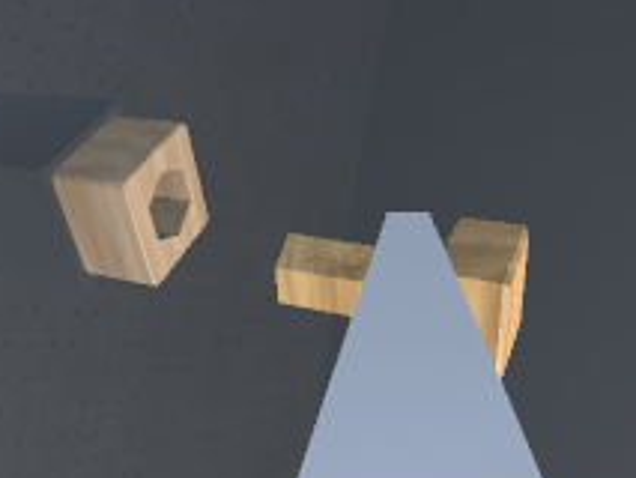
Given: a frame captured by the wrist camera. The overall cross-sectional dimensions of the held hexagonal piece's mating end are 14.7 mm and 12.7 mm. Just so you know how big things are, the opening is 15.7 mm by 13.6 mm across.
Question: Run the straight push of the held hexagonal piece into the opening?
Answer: No. Twist the held hexagonal piece 11° counterclockwise, as seen from its back end. Shift the held hexagonal piece 8 mm up in the image and 1 mm closer to the camera. Then guide it straight in.
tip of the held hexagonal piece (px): (291, 268)
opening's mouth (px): (170, 204)
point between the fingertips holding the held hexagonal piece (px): (407, 268)
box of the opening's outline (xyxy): [149, 169, 189, 239]
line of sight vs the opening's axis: 58°
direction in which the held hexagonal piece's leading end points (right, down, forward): [-0.95, -0.15, 0.26]
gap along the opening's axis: 28 mm
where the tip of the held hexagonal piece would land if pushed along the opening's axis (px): (166, 246)
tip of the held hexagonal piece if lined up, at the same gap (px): (296, 222)
